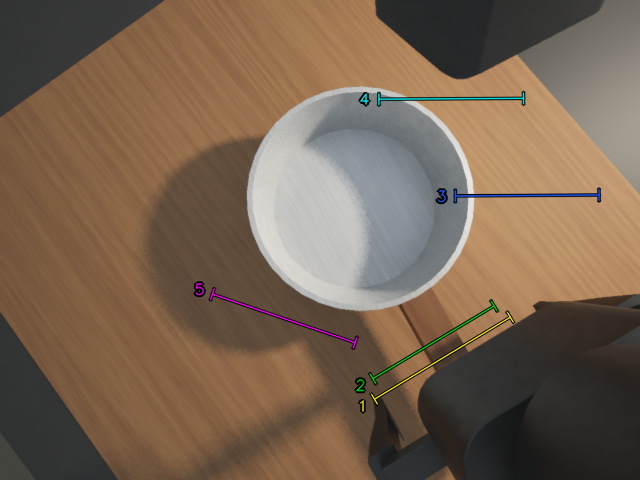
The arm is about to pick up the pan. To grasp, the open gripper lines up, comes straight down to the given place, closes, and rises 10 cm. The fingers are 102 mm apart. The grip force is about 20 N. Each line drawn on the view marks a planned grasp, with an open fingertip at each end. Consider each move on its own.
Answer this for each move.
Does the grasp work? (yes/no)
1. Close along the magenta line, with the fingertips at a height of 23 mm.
no
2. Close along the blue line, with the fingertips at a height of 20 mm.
no
